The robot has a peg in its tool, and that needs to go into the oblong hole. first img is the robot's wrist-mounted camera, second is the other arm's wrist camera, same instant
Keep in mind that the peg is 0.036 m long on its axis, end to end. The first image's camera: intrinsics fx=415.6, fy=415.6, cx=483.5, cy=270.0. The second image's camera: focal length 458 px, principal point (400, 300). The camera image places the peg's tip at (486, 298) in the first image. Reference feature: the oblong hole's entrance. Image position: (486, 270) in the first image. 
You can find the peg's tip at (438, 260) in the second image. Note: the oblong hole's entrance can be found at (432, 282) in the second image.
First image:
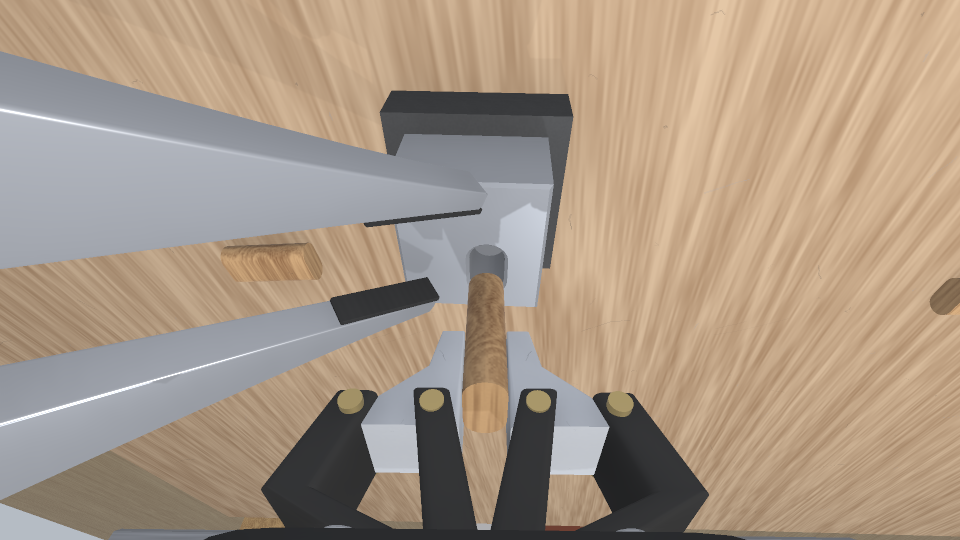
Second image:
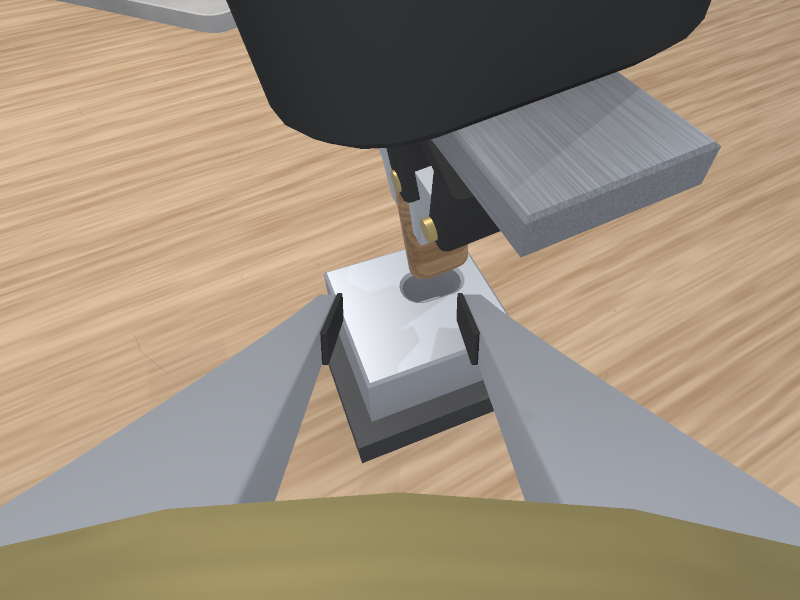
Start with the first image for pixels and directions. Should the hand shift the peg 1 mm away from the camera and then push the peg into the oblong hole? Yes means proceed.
No. That move goes the wrong way. Swing the peg's tail end 2.2 degrees left and 7.7 degrees away from the camera, pivoting on its tip. Shift the peg 1 mm towards the camera. Then slide it straight in.
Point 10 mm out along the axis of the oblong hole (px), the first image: (484, 296)
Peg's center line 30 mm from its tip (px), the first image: (485, 386)
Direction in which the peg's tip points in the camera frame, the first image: [0.01, -0.60, 0.80]
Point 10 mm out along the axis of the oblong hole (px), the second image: (434, 261)
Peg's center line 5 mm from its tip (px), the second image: (437, 249)
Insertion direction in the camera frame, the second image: [-0.01, 0.58, 0.82]
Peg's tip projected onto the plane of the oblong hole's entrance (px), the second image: (435, 280)
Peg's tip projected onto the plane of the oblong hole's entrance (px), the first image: (487, 274)
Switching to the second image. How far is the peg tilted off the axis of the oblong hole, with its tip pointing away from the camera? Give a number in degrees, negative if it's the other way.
+1.5
